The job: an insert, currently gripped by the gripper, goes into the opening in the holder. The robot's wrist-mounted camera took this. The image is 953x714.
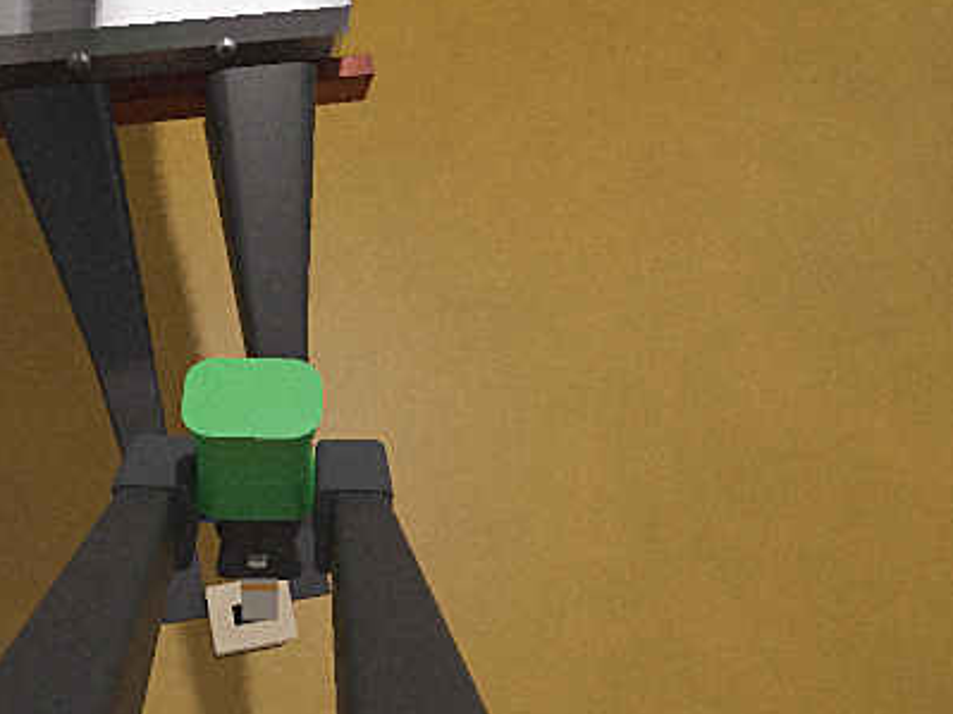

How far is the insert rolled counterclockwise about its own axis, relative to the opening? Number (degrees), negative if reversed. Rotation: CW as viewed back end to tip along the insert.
-13
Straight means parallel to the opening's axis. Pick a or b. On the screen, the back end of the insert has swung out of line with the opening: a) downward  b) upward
b
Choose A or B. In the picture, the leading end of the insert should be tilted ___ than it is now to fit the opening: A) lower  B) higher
B
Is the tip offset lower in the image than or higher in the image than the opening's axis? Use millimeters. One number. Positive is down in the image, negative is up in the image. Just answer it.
2.5
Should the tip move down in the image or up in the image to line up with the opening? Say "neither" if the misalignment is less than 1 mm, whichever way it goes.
up
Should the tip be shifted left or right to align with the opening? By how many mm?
left, 0.4 mm
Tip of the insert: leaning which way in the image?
Right
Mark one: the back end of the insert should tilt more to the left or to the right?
right
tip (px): (260,613)
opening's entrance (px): (251,612)
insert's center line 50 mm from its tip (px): (254,442)
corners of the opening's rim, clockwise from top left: (232,606), (266,600), (270,618), (236,624)
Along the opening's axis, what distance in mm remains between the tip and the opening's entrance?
Hard to tell when looking along the axis: roughly 22 to 43 mm. A look from the side would settle it.
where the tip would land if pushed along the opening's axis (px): (253,623)
